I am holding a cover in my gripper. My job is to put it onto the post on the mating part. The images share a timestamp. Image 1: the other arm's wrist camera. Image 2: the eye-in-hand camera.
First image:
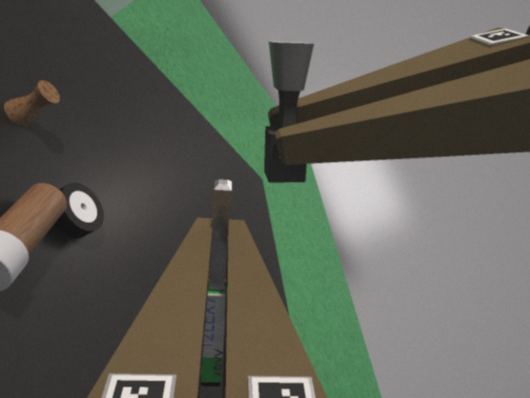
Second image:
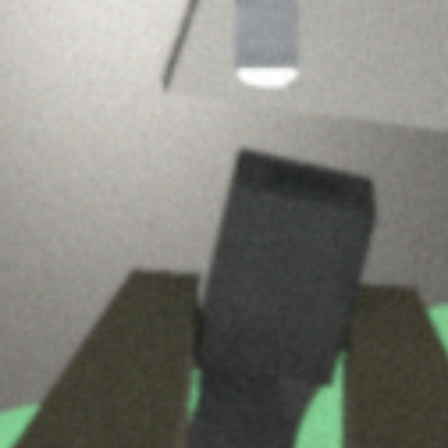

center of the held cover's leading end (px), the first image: [284, 176]
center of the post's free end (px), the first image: [223, 182]
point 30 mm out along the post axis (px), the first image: [227, 115]
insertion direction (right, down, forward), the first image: [-0.11, 0.83, 0.55]
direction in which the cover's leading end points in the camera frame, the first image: [-0.03, 0.93, 0.36]
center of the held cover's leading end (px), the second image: [306, 179]
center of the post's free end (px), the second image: [265, 80]
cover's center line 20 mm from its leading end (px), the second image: [262, 354]
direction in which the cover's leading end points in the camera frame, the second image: [0.26, -0.94, -0.24]
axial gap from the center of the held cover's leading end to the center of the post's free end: 0.006 m
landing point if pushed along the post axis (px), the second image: [306, 119]
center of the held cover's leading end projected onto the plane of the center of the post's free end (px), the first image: [282, 189]
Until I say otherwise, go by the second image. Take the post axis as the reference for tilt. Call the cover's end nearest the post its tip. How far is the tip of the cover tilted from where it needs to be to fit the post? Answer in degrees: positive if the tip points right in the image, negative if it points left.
+13°
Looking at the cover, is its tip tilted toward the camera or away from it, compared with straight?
toward
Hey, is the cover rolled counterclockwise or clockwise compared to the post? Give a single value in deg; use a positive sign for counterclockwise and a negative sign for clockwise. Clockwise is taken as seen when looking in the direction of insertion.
4
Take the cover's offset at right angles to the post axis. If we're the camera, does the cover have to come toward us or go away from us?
away from us
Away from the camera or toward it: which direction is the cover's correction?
Away from the camera.
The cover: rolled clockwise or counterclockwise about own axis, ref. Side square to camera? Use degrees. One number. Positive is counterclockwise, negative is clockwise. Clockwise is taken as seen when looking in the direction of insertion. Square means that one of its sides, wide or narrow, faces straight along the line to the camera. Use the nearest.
-3
